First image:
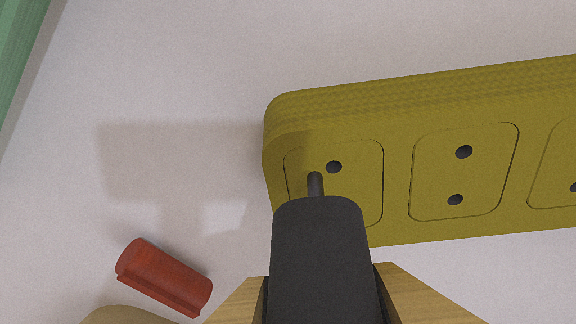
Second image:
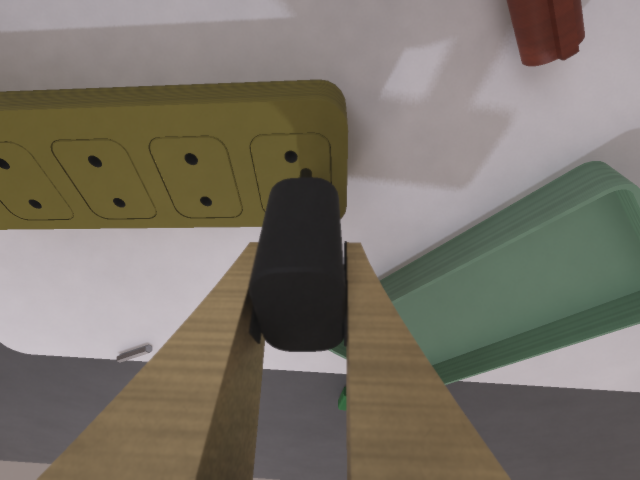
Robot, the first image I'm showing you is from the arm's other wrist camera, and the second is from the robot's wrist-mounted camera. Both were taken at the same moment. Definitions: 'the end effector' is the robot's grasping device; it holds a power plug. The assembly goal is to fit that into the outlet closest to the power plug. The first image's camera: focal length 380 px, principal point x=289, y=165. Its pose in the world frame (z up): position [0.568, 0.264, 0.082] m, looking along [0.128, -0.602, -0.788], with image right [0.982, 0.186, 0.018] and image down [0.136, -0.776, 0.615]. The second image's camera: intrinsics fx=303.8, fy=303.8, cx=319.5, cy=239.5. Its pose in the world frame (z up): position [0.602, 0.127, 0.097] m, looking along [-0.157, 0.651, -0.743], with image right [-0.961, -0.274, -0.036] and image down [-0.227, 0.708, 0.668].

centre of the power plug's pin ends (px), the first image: x=317, y=200
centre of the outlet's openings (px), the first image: x=335, y=190
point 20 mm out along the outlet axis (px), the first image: x=344, y=240
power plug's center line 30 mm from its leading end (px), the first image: x=323, y=291
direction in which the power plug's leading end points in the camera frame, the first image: [0.01, -0.62, 0.79]
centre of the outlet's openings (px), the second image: x=293, y=179
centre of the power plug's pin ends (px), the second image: x=307, y=195
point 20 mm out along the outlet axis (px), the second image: x=287, y=210
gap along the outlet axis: 7 mm
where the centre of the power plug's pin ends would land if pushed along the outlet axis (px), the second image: x=309, y=185
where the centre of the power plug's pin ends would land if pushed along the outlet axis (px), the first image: x=316, y=185
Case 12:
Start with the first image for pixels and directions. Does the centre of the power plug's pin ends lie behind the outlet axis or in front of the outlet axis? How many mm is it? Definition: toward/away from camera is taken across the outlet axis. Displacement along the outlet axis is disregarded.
in front, 3 mm
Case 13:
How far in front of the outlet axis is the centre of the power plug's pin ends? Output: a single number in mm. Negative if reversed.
3
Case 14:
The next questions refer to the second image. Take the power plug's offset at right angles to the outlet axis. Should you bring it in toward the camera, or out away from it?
In toward the camera
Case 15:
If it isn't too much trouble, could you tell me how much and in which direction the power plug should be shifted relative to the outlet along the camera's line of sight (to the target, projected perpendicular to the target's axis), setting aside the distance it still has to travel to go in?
2 mm toward the camera
